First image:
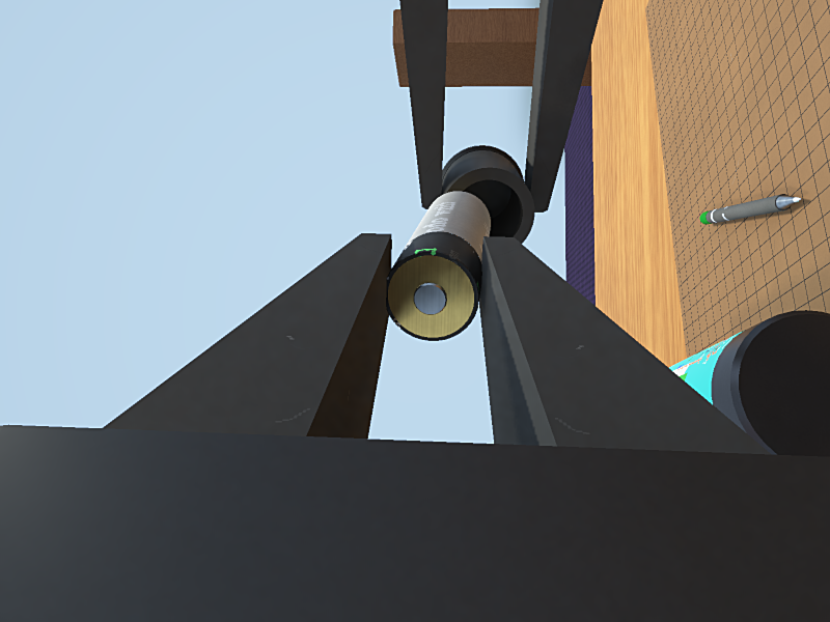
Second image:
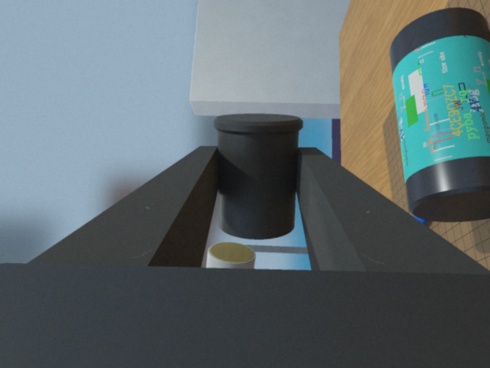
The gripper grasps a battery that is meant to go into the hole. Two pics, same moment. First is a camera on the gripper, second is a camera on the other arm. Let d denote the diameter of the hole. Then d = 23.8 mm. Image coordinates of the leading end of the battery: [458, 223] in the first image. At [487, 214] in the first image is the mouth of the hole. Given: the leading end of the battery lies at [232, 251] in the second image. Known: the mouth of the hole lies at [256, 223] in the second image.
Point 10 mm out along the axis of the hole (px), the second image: [256, 245]
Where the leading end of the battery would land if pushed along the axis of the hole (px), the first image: [457, 213]
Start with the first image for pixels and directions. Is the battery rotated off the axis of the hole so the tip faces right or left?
Right
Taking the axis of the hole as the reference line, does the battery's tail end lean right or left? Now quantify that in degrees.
6° left
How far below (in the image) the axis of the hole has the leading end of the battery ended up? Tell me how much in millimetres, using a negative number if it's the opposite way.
-0.3
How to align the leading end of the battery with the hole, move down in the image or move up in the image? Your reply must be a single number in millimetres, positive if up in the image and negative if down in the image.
-0.3
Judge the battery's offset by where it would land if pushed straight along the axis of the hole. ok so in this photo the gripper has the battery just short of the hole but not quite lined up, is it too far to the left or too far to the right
too far to the left
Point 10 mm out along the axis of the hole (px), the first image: [489, 222]
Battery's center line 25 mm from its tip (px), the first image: [450, 243]
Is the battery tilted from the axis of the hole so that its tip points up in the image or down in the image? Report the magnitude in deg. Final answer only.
1° down
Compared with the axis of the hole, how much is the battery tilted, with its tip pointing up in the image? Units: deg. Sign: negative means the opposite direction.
-1
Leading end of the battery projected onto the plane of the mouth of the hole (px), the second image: [231, 223]
